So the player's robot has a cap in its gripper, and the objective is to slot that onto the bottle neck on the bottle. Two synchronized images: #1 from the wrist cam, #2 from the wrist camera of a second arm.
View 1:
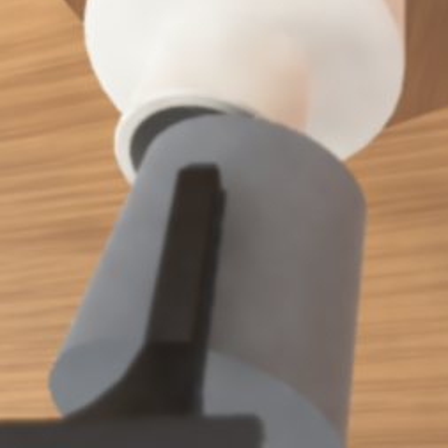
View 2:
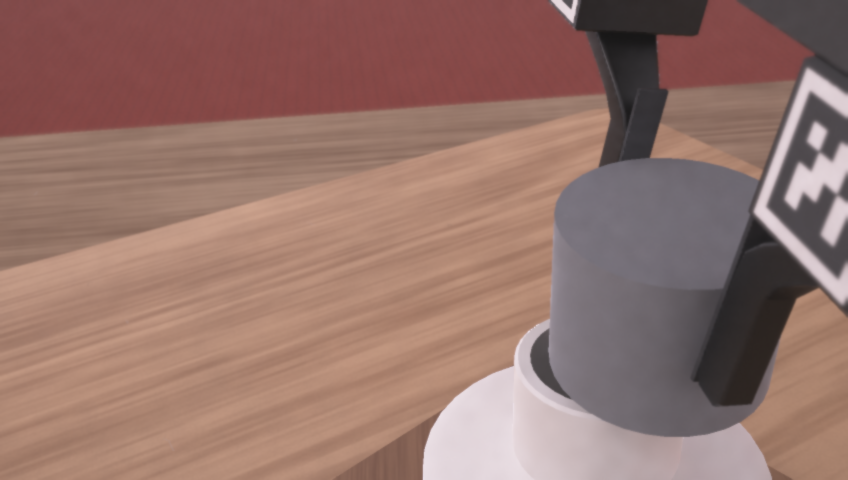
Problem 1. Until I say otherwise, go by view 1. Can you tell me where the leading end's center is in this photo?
[252, 195]

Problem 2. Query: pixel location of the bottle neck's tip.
[203, 164]

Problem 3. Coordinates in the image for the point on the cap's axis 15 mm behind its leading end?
[222, 313]

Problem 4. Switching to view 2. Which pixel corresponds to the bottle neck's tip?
[602, 359]

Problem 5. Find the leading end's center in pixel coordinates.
[656, 358]

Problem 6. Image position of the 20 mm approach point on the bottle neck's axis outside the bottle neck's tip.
[611, 248]

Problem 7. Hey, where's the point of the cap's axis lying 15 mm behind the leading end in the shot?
[667, 279]

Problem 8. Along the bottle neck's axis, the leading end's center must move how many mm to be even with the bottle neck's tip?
1 mm

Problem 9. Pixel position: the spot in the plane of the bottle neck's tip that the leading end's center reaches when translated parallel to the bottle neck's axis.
[655, 365]

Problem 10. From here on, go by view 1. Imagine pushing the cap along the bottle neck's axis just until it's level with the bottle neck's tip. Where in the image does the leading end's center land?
[254, 186]

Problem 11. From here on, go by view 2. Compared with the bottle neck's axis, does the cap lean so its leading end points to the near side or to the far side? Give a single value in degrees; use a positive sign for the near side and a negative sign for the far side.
-4

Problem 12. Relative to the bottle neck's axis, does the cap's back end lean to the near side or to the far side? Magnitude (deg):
4° to the near side

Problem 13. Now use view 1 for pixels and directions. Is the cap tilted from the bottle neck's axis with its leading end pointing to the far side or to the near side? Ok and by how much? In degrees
4° to the near side

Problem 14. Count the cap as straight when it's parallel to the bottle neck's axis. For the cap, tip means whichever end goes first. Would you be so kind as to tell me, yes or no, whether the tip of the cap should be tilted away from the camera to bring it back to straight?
Yes
